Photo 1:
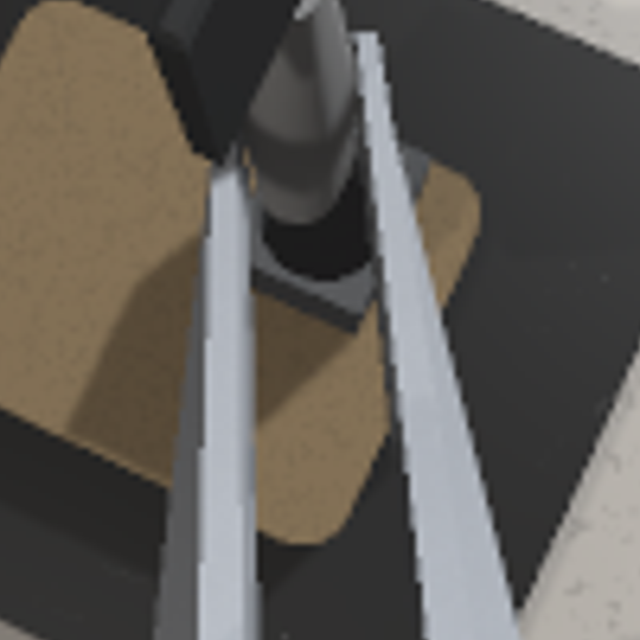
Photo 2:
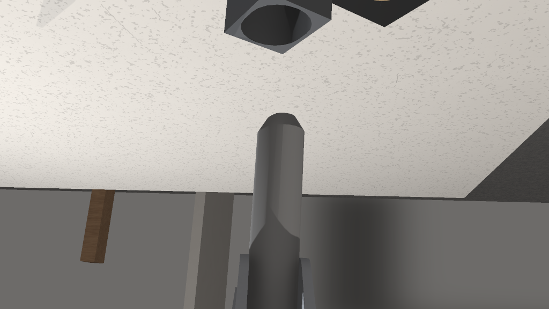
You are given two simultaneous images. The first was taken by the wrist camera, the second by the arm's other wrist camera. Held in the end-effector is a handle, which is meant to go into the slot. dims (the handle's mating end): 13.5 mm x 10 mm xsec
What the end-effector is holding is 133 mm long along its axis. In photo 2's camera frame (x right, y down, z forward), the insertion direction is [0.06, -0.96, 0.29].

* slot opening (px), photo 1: (329, 205)
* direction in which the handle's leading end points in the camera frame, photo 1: [0.01, 0.26, 0.96]
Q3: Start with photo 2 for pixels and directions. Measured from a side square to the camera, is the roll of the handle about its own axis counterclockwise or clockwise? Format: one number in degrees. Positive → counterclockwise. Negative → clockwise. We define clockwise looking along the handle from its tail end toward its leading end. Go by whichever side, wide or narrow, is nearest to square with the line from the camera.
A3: -32
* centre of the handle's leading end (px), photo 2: (281, 118)
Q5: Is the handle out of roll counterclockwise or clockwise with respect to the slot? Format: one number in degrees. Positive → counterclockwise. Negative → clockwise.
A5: 0
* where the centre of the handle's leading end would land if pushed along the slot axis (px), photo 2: (286, 28)
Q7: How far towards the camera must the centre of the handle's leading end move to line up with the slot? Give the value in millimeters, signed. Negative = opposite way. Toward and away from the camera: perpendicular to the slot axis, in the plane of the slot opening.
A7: 0.5
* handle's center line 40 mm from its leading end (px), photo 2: (272, 278)
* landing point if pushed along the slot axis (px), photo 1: (307, 203)
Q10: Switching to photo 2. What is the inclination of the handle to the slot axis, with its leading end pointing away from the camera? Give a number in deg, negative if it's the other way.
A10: 0
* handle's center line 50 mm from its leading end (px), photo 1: (300, 93)
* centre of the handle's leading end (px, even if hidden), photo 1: (305, 173)
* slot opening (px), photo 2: (275, 26)
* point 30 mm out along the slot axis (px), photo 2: (269, 130)
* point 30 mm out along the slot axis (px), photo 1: (329, 170)
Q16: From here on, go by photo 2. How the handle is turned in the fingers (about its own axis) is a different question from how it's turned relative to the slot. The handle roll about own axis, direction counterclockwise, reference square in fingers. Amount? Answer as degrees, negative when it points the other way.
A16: -28
